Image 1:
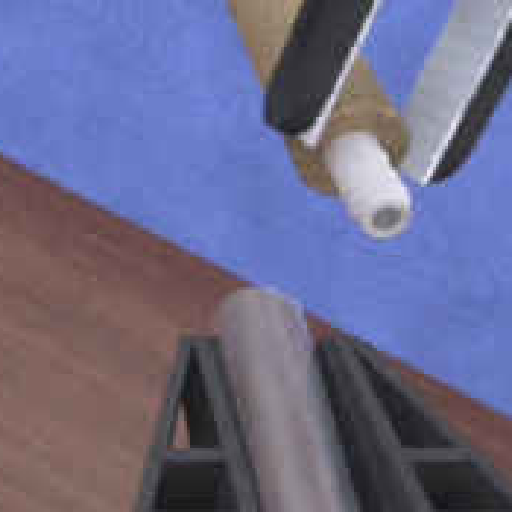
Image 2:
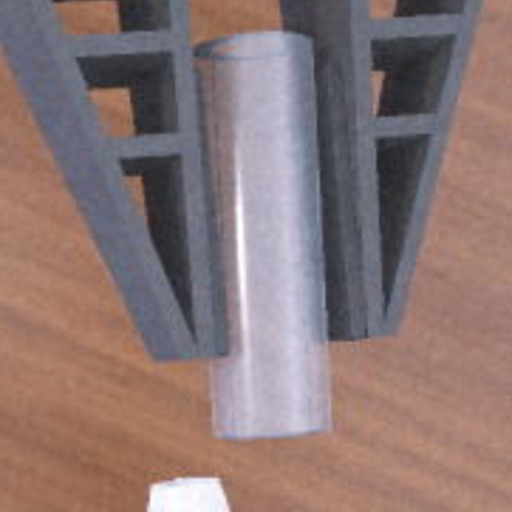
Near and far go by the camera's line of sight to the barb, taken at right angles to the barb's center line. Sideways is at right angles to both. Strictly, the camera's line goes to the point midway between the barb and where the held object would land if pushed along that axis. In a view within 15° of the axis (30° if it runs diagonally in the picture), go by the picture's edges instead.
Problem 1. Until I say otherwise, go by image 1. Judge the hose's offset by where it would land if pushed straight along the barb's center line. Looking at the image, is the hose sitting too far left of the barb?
Yes
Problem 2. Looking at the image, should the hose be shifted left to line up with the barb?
No
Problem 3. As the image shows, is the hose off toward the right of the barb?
No
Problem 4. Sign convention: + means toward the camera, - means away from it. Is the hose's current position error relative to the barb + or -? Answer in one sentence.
The error is -.
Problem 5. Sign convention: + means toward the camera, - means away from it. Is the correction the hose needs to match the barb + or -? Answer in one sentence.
The correction is +.
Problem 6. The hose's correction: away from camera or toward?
Toward the camera.
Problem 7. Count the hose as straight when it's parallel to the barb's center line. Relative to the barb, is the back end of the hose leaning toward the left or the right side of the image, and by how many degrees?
Toward the left side, 2.4 degrees
